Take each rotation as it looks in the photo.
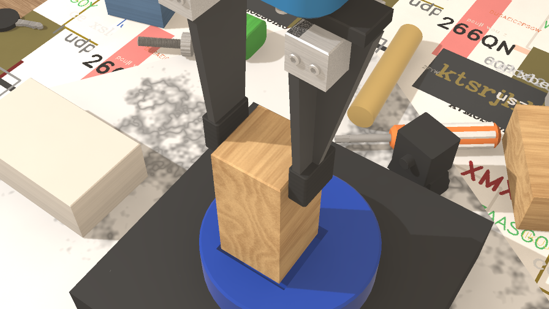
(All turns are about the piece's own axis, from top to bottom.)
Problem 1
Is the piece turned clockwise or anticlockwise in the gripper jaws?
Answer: Anticlockwise
